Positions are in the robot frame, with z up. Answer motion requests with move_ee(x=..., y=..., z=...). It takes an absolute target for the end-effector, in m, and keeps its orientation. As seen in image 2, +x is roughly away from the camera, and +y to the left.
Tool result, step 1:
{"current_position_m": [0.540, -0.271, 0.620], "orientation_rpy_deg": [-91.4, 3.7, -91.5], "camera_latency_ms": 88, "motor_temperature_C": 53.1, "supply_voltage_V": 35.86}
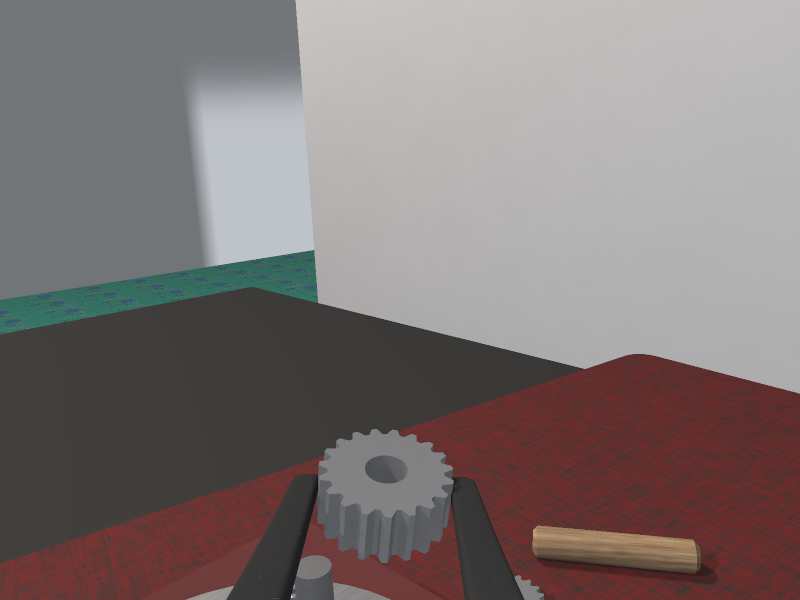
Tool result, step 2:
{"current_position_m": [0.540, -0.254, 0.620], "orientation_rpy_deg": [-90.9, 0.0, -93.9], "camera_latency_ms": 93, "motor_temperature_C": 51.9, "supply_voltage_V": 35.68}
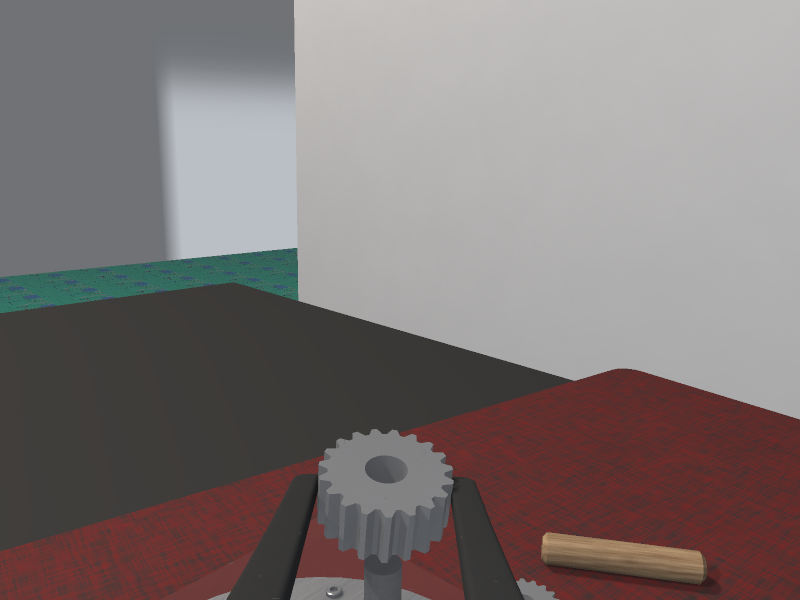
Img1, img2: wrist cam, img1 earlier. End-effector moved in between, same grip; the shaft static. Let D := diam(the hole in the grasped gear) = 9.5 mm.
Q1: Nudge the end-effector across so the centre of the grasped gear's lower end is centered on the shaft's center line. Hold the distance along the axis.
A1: move_ee(x=0.538, y=-0.254, z=0.620)

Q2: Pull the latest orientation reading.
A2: [-90.9, 0.0, -93.9]

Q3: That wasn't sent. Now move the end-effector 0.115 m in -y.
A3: move_ee(x=0.540, y=-0.369, z=0.620)

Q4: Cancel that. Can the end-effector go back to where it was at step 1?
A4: move_ee(x=0.540, y=-0.271, z=0.620)
